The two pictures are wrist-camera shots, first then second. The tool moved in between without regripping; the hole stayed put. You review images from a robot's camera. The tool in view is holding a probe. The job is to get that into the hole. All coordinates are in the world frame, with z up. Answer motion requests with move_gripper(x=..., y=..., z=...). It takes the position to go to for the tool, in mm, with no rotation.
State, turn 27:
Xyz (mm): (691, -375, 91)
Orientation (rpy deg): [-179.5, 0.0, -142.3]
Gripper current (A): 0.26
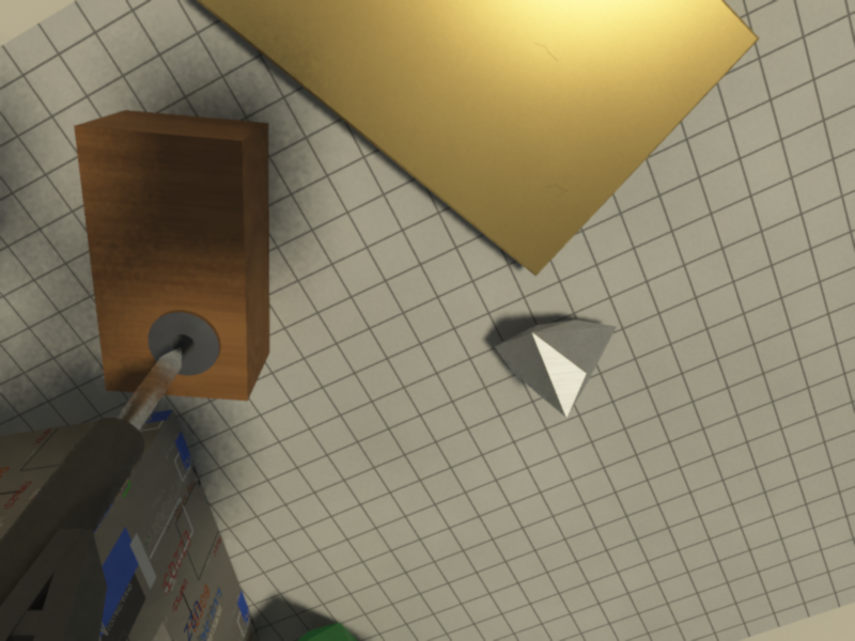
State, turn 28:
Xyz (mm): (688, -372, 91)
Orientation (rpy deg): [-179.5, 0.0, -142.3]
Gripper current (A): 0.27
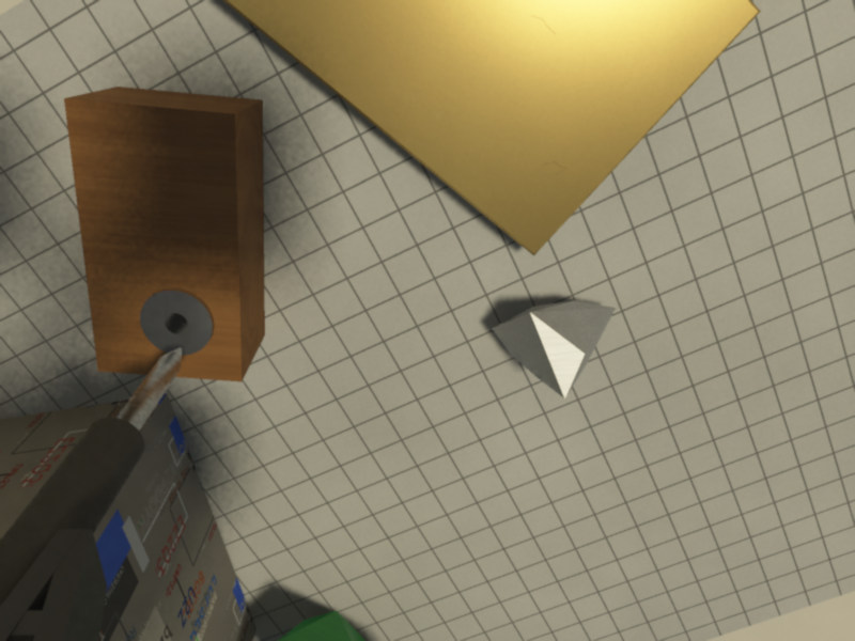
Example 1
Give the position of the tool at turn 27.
(691, -375, 91)
